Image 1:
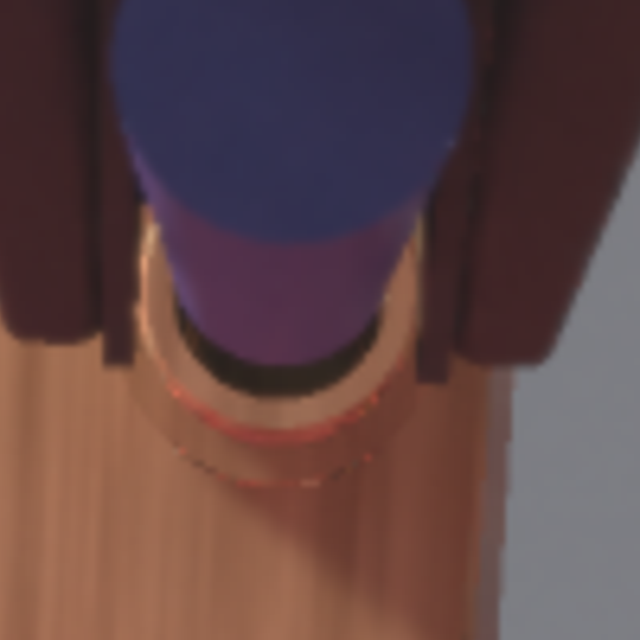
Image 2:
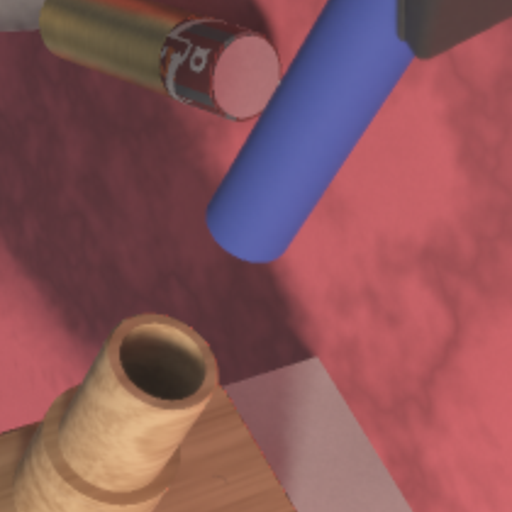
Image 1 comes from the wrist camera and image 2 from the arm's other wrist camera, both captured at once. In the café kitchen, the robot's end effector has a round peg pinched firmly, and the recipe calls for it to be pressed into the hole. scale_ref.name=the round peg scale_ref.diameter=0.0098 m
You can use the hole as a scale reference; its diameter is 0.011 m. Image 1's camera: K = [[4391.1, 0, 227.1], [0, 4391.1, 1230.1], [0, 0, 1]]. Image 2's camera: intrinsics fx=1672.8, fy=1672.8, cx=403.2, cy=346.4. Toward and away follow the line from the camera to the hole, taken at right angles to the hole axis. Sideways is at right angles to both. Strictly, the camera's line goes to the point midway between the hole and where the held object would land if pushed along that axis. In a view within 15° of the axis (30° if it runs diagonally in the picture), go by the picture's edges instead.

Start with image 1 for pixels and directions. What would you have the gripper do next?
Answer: It's lined up and straight, so slide it straight in.

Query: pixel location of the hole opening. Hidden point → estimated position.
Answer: (279, 290)

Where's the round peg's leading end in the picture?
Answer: (281, 252)

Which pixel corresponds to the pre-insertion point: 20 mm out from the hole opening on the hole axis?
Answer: (281, 263)

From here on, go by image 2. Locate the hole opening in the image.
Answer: (163, 361)

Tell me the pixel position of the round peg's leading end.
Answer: (248, 225)

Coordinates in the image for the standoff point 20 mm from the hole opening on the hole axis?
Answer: (222, 266)

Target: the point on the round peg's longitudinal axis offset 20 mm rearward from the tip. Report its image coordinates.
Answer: (321, 107)

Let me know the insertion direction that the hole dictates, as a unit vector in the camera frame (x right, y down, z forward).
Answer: [-0.44, 0.54, 0.72]

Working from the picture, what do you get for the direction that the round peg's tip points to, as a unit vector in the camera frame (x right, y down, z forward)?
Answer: [-0.44, 0.54, 0.72]

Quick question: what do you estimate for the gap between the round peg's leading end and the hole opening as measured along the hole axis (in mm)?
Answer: 27.8

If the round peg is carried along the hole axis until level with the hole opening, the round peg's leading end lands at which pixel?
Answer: (163, 361)

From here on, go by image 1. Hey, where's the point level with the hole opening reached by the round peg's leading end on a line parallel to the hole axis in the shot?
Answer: (279, 291)
